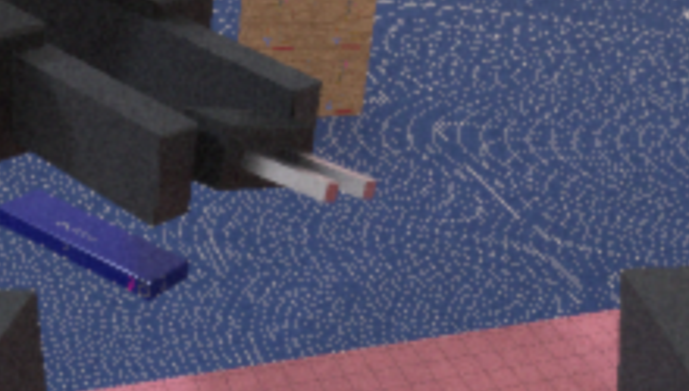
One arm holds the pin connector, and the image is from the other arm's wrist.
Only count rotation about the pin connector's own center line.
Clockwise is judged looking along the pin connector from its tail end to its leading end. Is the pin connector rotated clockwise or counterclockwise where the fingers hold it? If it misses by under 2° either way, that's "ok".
Counterclockwise

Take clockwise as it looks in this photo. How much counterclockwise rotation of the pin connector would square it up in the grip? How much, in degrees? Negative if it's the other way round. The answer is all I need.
16

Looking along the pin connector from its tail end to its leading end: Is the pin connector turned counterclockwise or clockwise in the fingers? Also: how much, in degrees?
Counterclockwise, 16°

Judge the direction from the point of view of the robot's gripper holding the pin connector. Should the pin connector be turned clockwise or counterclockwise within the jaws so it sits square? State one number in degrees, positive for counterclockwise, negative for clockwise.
-16
